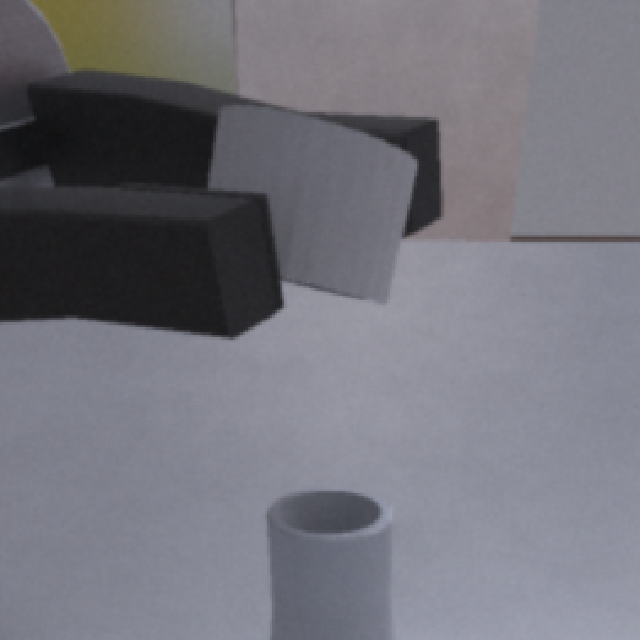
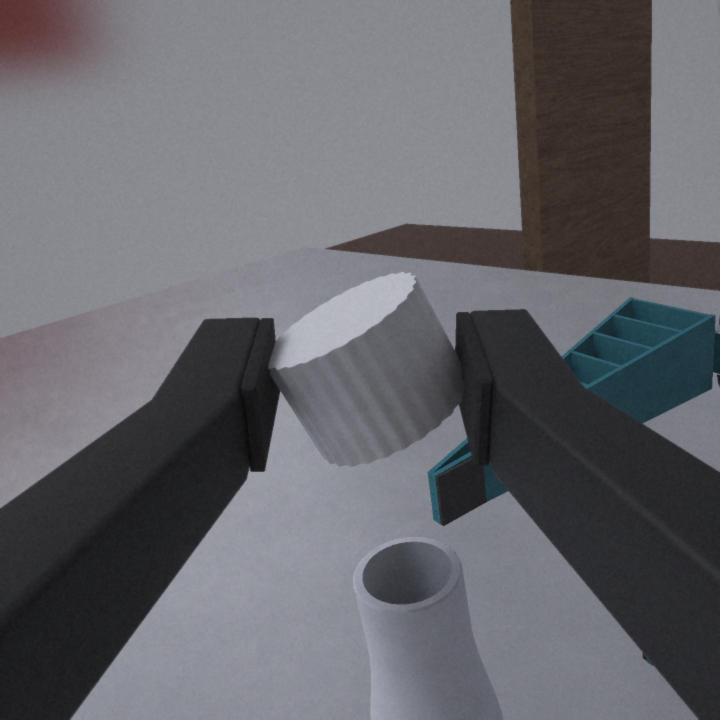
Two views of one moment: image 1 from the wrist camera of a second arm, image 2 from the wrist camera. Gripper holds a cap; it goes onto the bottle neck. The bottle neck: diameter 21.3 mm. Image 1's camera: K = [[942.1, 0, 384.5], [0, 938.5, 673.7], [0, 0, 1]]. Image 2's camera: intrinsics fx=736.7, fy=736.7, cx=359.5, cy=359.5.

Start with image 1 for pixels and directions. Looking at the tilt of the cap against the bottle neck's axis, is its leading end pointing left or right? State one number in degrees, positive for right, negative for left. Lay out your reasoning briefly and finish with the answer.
Leading end at [294, 282]
10 mm back along its center line: [307, 208]
If it were straight, that would be at [291, 206]
The difference has a component of 16.3 px right
At about 7.13 px/mm, that's 16.3 / 7.13 = 2.3 mm
Its rear end leans asin(2.3 / 10) = 13° that way, so its leading end points left
Answer: -13

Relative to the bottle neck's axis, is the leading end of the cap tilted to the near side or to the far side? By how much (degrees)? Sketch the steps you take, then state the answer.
If it were straight, the cap would be seen about 78° from end-on
It's seen about 91° from end-on
Its rear end leans 91 - 78 = 13° to the far side, so its leading end points to the near side
Answer: 13° to the near side

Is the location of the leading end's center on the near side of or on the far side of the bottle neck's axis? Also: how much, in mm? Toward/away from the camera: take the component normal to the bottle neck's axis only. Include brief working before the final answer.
Image 1: leading end at [294, 282], bottle neck at [329, 511]
Image 2: leading end at [393, 412], bottle neck at [406, 571]
Let g be the gap along the axis, d the offset away from image 1's camera, and s the offset to the right in image 1
s ≈ -4.5 mm
In image 1 it looks 33.0 mm out along the axis: 0.91 g + 0.41 d + 0.01 s = 33.0
In image 2 it looks 2.9 mm across the axis (right is positive): -0.84 d - 0.54 s = 2.9
Solving: g = 36.6 mm, d = -0.6 mm
Answer: 0.6 mm to the near side
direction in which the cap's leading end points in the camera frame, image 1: [-0.22, 0.92, 0.33]
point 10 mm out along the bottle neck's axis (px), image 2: [398, 529]
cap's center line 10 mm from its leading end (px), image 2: [364, 364]
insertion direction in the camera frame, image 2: [0.18, 0.89, 0.41]
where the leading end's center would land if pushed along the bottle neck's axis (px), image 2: [424, 580]
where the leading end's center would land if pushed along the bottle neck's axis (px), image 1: [303, 513]
